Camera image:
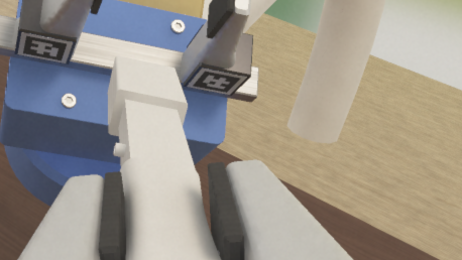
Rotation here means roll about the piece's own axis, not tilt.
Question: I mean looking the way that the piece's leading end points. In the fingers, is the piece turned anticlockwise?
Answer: No
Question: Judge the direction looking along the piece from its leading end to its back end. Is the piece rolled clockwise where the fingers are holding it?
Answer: No
